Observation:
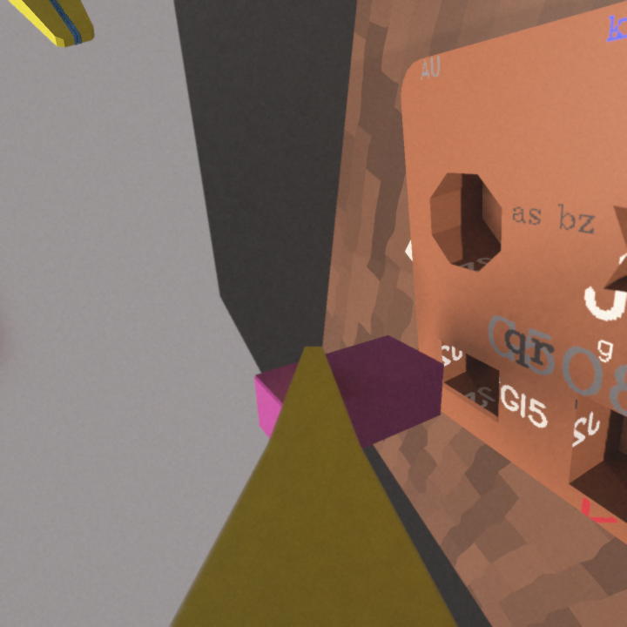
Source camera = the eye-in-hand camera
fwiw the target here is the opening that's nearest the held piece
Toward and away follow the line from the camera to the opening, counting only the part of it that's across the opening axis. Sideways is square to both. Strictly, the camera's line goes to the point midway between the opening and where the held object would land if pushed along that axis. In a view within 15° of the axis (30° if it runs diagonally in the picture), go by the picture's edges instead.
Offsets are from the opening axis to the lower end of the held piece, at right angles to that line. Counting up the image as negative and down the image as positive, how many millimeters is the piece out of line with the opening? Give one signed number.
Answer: -7.5 mm

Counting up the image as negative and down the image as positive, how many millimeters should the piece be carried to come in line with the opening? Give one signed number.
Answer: +7.5 mm

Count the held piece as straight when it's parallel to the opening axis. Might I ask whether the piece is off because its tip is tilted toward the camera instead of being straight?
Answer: No

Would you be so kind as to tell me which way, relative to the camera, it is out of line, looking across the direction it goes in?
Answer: Toward the camera

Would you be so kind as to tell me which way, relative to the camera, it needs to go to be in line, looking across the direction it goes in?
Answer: Away from the camera

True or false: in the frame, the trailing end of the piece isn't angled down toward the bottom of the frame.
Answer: True
